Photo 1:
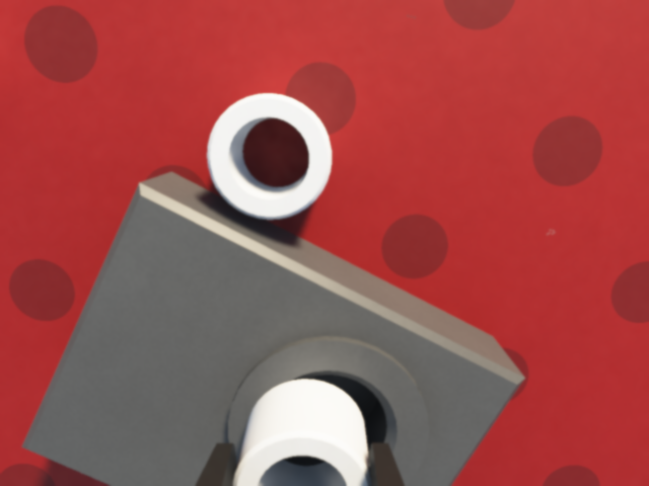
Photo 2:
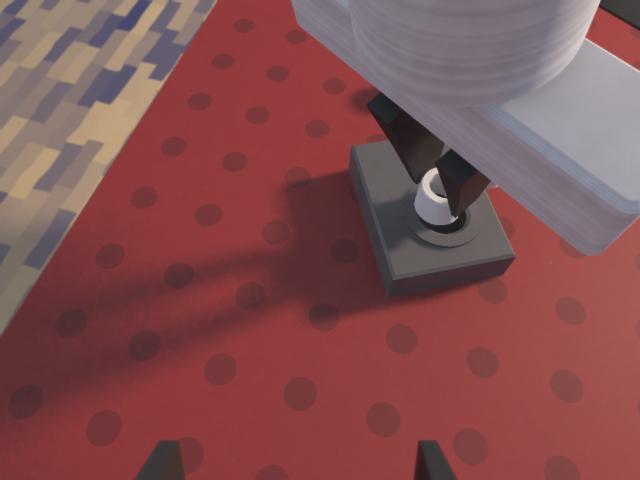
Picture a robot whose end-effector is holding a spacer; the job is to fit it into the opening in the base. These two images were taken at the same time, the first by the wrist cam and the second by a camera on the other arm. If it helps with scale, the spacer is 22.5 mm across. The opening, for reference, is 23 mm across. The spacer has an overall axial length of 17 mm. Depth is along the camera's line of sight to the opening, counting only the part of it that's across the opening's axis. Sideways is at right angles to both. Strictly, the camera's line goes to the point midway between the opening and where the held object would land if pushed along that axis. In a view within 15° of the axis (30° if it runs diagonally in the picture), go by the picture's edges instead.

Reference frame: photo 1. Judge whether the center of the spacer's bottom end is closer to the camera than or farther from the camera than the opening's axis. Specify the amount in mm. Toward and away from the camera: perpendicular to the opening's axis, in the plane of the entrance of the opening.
0 mm
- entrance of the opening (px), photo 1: (328,433)
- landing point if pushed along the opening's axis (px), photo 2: (437,205)
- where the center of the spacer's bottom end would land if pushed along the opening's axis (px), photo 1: (306,432)
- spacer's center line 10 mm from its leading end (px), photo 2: (442,193)

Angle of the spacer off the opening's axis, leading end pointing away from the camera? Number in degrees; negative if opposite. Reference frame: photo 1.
0

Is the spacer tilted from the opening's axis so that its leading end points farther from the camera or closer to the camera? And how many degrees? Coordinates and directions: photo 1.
0°

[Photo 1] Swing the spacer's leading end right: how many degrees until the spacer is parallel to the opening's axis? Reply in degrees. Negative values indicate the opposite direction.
0
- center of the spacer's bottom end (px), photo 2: (437,205)
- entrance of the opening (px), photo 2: (443,211)
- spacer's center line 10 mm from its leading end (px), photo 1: (304,467)
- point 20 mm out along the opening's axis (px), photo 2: (453,187)
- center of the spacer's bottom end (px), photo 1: (306,432)

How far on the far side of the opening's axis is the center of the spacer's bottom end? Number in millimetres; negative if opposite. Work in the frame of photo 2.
2
